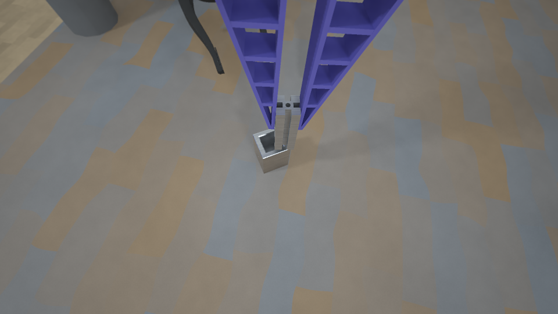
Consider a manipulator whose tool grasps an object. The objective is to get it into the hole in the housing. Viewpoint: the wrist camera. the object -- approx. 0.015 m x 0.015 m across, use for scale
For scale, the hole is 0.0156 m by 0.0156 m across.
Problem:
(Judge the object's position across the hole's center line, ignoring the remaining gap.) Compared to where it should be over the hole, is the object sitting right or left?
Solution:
right
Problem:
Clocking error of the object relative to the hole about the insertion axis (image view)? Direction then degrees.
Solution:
CW 22 deg
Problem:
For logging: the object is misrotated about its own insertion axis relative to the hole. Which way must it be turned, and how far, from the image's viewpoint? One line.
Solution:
counterclockwise 22 degrees
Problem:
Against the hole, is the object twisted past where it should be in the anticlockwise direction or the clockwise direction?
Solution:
clockwise
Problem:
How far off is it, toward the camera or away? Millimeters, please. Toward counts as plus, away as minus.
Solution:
+3.2 mm
